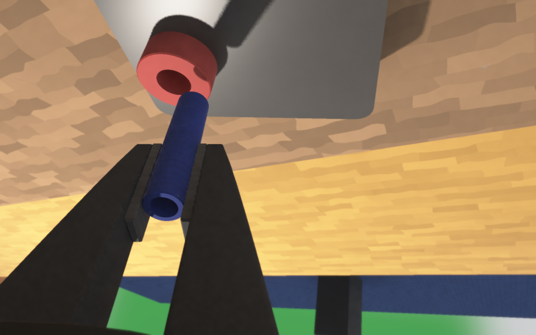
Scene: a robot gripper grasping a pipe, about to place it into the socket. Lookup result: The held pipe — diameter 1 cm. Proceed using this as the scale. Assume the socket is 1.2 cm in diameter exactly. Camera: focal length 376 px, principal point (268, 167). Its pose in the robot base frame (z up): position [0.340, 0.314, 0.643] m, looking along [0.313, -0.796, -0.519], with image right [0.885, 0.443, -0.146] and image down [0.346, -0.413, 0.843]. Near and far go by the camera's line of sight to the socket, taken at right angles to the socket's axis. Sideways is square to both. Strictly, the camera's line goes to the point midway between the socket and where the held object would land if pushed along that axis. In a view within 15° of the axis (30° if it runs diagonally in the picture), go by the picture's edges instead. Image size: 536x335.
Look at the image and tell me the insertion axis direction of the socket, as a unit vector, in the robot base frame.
[0.00, 0.00, -1.00]
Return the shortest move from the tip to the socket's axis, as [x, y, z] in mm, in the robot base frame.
[-8.1, -3.9, 0.0]
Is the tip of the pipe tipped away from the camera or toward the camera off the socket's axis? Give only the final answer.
away
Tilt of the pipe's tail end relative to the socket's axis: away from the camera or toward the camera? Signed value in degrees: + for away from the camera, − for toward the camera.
-20
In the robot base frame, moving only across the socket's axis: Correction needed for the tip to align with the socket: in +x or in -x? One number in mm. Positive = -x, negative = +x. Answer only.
8.1
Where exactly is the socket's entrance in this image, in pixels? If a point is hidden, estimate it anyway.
(173, 82)
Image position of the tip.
(193, 105)
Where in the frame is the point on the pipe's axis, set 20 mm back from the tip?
(182, 141)
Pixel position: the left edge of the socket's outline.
(156, 76)
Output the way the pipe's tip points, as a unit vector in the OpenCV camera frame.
[0.00, -0.64, 0.76]
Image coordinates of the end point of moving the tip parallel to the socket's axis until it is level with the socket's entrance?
(199, 85)
